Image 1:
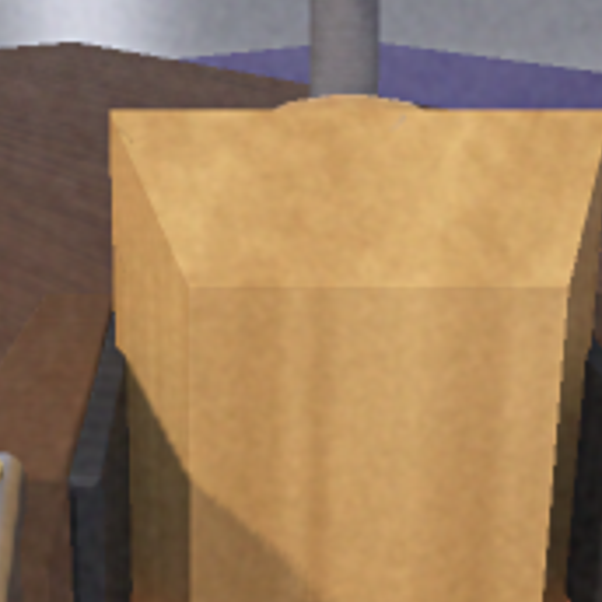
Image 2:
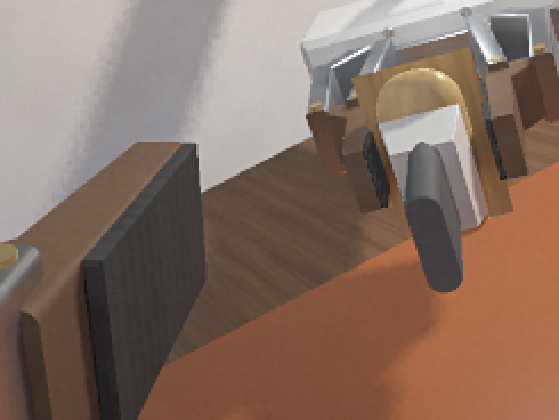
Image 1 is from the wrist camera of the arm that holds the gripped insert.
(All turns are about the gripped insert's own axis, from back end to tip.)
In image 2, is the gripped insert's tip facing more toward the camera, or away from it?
Toward
